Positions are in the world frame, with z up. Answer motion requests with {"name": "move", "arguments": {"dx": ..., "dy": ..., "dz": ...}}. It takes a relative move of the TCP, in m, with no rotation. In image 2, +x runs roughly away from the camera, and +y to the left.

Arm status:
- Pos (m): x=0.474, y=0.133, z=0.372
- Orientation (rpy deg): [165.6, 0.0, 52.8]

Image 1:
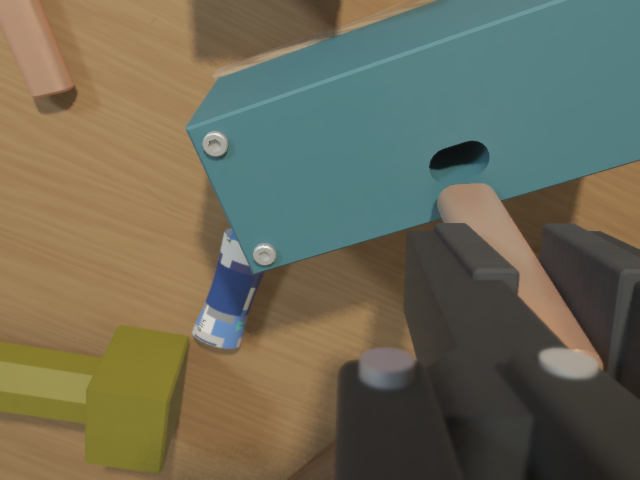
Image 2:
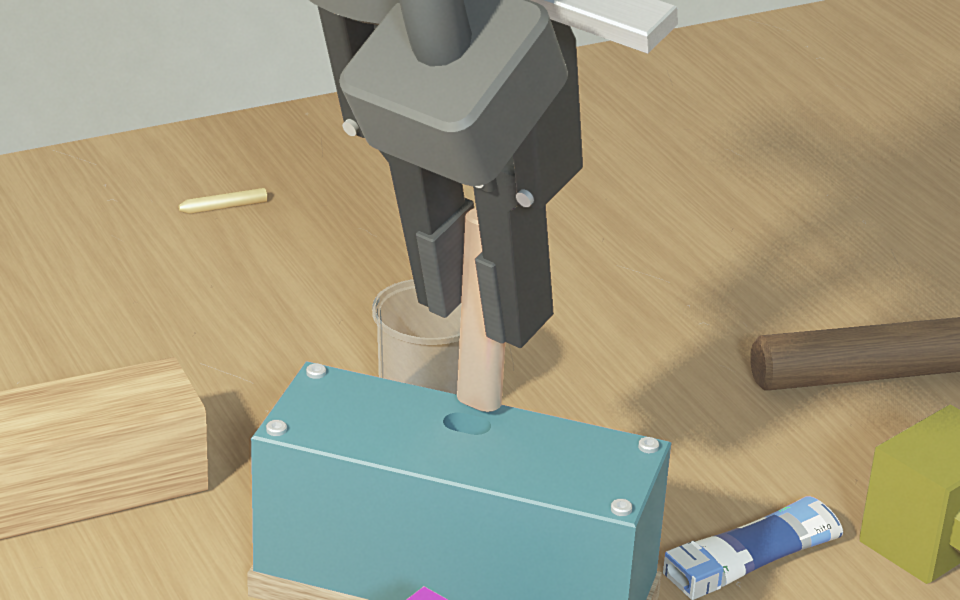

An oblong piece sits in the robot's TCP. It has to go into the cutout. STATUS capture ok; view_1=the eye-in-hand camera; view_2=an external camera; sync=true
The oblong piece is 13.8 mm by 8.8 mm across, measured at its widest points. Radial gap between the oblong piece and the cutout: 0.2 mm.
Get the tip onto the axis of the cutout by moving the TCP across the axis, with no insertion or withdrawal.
{"name": "move", "arguments": {"dx": -0.008, "dy": 0.003, "dz": 0.000}}
